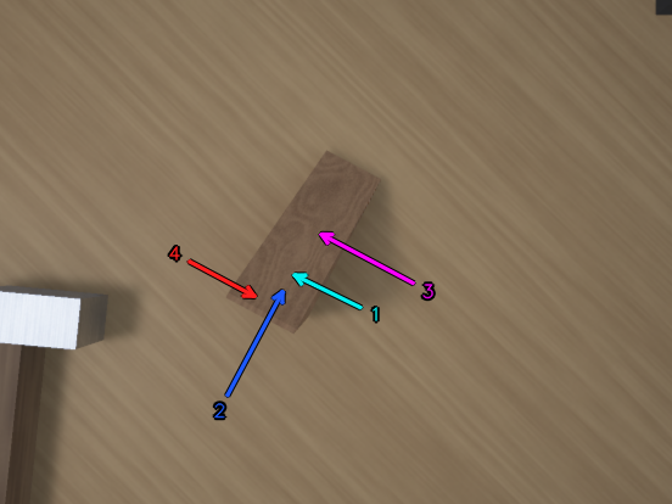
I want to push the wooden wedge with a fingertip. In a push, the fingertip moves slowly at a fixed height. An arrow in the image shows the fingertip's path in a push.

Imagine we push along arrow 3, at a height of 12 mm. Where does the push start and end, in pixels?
From (413, 283) to (321, 234)

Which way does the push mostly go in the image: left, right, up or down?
left

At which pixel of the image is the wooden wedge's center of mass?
(302, 254)

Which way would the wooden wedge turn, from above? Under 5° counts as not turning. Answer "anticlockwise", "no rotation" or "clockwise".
anticlockwise
